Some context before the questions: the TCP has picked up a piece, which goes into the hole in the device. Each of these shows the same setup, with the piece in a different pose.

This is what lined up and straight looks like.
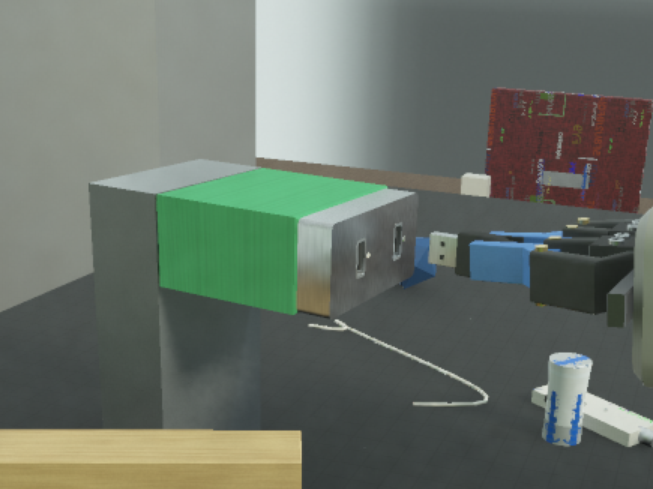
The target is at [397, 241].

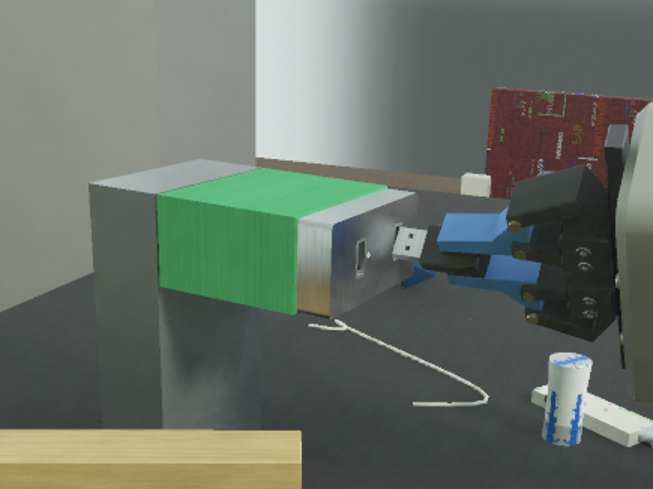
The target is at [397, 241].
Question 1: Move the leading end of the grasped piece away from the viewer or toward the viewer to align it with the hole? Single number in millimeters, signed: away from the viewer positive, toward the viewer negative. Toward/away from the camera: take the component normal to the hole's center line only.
2.5
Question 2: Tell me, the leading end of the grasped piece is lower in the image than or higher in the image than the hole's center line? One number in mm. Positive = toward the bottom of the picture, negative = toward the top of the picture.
0.4
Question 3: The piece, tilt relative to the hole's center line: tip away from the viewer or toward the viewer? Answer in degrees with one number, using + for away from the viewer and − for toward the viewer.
-5
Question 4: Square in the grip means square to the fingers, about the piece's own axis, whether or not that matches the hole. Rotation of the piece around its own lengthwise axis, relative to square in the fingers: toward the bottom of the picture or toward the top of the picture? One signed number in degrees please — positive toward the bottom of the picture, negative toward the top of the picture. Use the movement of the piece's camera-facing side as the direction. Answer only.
15
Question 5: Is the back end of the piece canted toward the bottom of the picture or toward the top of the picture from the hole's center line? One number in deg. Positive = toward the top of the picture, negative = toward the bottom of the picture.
1
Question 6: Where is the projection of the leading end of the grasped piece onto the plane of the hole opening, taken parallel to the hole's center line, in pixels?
[394, 242]

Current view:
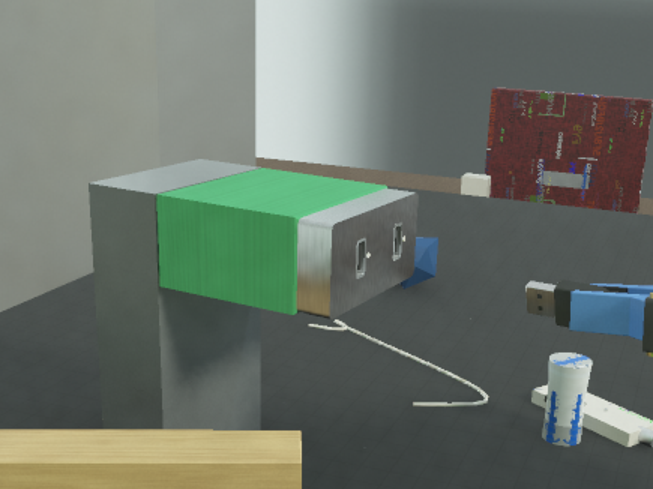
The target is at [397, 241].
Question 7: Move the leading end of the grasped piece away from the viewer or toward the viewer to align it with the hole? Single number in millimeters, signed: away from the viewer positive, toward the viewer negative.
-4.8
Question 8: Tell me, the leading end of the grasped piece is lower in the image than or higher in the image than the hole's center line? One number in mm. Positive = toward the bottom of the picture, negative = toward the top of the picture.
12.3
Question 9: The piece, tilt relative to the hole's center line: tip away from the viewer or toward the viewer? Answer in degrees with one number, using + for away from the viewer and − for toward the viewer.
5
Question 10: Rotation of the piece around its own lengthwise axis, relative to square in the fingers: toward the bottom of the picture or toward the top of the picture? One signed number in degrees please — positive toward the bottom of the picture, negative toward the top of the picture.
24
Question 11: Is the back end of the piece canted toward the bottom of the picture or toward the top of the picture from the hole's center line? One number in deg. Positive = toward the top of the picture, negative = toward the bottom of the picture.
0
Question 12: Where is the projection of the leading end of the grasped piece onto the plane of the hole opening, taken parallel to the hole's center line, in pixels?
[397, 272]

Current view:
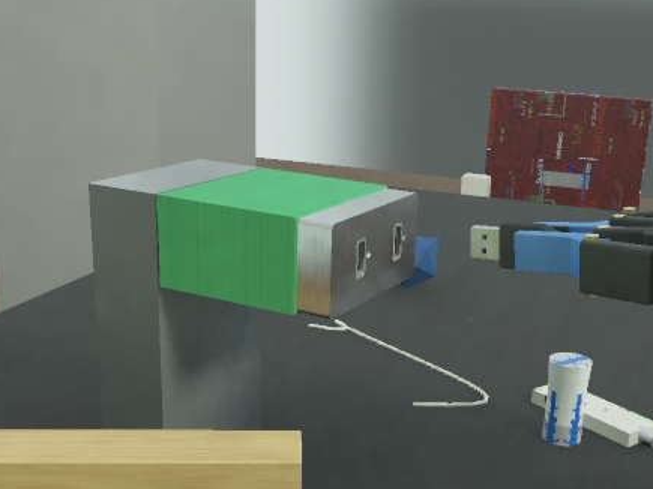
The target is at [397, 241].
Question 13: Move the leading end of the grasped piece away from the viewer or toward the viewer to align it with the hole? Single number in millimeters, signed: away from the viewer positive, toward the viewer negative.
1.1
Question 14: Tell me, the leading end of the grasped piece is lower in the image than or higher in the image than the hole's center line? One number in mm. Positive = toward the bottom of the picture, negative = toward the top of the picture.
-4.8
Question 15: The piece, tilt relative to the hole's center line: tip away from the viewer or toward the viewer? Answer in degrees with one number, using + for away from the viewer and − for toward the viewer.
1
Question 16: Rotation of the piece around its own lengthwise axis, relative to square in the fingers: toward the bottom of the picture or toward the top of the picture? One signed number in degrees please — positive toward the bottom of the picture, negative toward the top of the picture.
0
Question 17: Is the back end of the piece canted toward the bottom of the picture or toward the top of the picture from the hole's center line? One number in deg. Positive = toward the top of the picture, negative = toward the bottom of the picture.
4
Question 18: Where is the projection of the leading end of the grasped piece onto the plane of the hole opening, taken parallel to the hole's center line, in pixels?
[398, 229]

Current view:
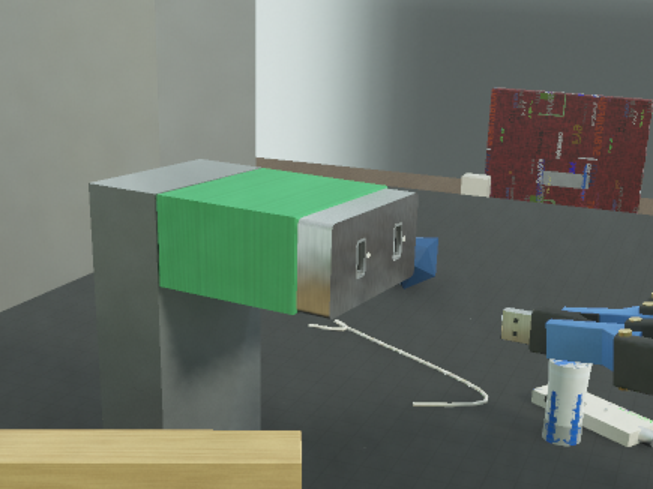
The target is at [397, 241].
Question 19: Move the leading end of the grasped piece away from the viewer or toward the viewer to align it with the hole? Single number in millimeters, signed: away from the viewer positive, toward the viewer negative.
-9.0
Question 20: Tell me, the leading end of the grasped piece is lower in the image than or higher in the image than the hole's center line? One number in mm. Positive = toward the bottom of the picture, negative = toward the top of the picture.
24.0
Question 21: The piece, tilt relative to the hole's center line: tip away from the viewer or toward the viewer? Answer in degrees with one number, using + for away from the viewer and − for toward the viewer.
1
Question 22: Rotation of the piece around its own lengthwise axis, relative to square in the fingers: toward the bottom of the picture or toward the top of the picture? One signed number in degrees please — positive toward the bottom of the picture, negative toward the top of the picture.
0
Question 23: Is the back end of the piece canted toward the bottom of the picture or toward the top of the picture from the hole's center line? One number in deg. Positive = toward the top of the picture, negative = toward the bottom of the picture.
1
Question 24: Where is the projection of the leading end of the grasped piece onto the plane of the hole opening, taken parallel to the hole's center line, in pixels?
[395, 301]

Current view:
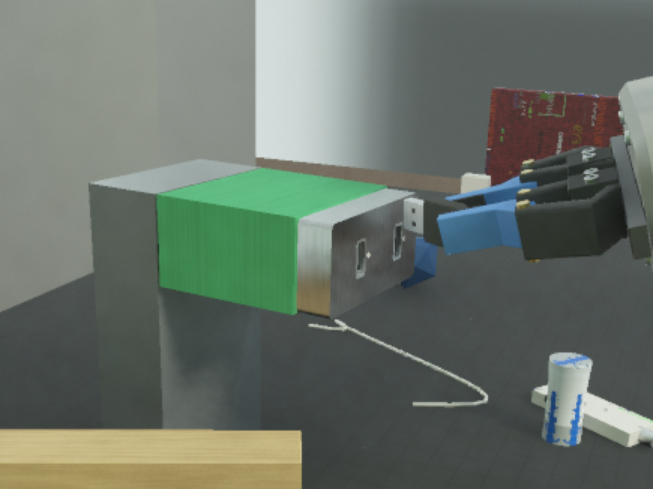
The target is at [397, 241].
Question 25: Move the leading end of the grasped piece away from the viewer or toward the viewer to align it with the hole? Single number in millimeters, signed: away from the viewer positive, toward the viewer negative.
2.7
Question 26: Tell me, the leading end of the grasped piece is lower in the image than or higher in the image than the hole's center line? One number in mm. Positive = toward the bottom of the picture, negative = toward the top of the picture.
-11.6
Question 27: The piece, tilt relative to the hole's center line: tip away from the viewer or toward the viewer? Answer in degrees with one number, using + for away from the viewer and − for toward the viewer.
19
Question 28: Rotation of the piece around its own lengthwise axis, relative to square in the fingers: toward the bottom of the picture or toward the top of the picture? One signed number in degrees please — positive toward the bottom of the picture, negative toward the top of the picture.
0
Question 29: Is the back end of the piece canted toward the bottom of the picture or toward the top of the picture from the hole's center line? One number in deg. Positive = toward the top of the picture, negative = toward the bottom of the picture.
-5
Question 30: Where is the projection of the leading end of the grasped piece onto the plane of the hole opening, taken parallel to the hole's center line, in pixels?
[399, 211]
